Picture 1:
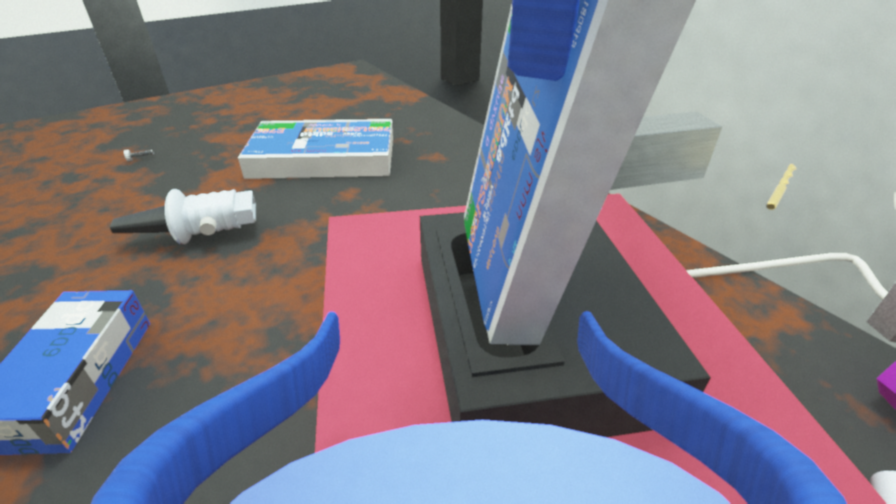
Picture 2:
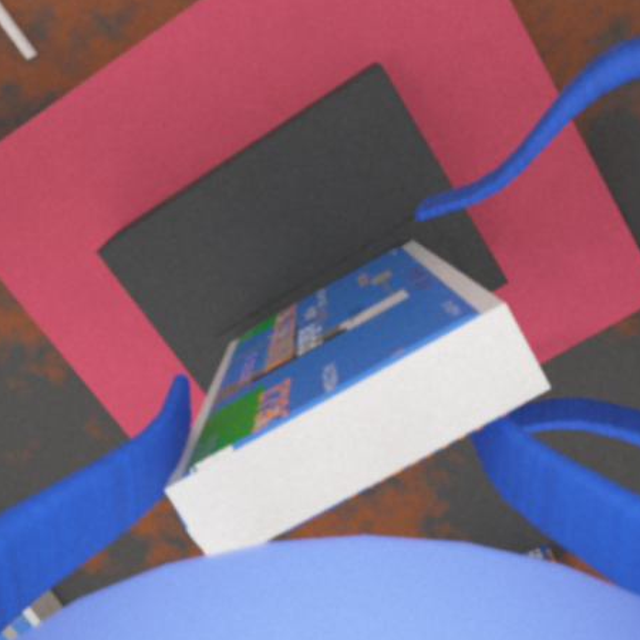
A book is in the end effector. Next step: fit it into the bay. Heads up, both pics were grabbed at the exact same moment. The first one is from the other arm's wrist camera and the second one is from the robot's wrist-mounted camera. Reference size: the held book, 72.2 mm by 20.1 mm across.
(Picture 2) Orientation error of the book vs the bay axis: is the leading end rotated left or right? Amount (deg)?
1° left
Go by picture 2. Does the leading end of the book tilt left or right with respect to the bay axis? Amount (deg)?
1° left
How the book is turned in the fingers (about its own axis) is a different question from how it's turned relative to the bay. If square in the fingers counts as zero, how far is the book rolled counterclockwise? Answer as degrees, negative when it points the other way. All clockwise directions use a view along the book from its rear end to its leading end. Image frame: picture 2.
30
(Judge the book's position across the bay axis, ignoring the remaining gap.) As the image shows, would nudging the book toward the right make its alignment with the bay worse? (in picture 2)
No
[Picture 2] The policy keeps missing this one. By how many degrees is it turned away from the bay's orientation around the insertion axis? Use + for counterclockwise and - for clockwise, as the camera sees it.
-3°
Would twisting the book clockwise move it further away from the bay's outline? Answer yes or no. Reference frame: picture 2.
Yes
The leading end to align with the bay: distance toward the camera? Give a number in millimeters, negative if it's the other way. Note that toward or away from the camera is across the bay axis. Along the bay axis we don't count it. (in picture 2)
-1.5
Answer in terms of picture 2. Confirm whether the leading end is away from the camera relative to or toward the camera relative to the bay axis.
Toward
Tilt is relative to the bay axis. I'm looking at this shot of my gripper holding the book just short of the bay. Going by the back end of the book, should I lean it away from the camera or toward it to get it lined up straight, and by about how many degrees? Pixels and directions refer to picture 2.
Away from the camera, 9°
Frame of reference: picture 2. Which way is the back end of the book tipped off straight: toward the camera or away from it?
The back end is tipped toward the camera.
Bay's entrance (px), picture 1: (490, 285)
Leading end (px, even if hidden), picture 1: (496, 271)
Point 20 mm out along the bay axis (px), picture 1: (493, 245)
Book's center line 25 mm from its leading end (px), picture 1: (511, 223)
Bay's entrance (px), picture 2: (341, 313)
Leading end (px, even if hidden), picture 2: (332, 315)
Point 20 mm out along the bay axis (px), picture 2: (344, 335)
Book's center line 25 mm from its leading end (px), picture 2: (335, 332)
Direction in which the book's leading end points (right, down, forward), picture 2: [-0.01, -0.16, 0.99]
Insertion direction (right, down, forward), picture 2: [0.00, -0.32, 0.95]
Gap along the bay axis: 5.1 mm
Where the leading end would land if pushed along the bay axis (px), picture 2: (332, 310)
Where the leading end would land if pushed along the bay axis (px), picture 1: (496, 281)
